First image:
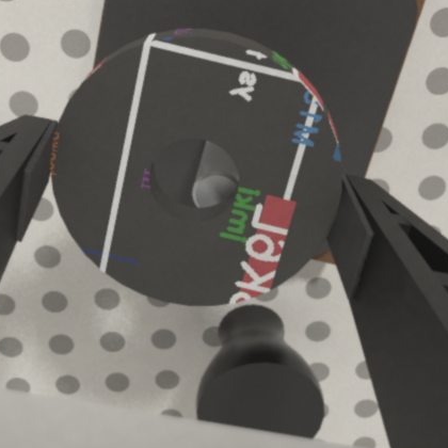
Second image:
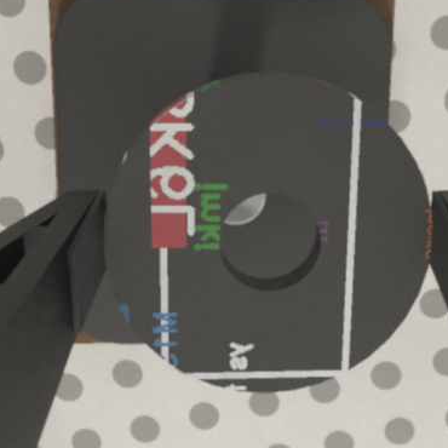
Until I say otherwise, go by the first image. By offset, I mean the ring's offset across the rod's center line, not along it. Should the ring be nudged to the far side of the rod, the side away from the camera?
Yes
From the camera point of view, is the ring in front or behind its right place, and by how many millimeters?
In front, 5.0 mm
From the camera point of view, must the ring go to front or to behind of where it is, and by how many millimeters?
To behind, 5.0 mm
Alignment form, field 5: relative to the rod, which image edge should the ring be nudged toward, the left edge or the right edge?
Right edge
